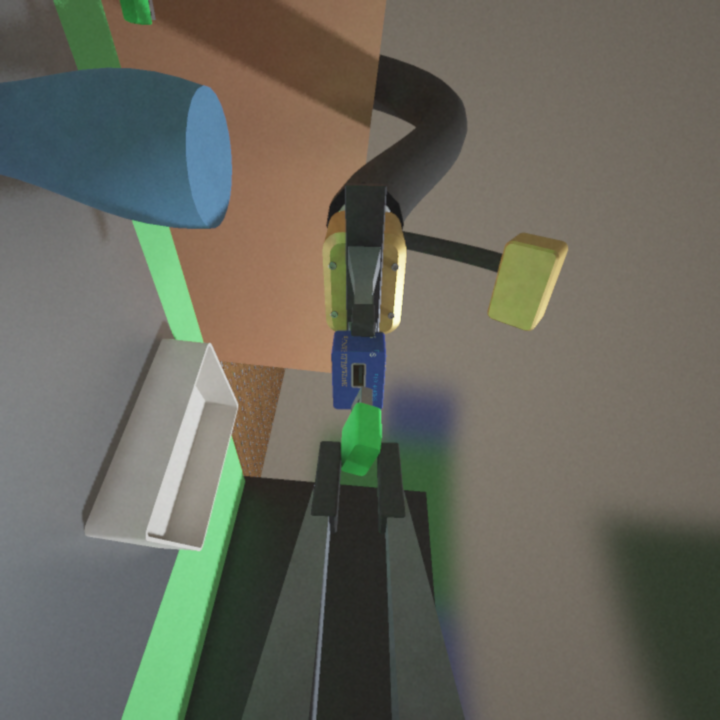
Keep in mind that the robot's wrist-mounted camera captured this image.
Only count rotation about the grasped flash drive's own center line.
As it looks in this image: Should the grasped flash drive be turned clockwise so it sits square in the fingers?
no
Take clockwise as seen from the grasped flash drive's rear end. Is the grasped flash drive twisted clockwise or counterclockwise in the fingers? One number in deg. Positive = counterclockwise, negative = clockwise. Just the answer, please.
-21
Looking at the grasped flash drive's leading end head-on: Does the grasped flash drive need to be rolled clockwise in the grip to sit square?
yes
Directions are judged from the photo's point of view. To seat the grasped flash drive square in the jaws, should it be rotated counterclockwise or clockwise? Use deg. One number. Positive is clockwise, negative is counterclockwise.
-21
